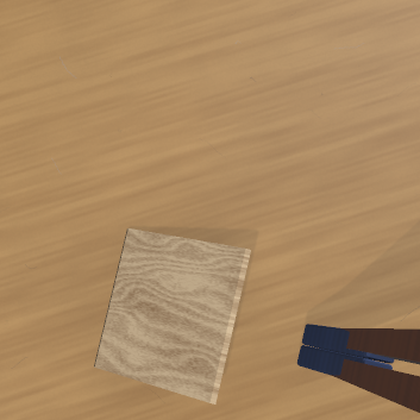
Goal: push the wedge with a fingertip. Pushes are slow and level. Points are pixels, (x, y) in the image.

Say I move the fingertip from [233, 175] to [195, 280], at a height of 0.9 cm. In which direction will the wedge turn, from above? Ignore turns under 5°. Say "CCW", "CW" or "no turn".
no turn

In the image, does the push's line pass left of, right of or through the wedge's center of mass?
Through it

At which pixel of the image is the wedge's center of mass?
[179, 314]
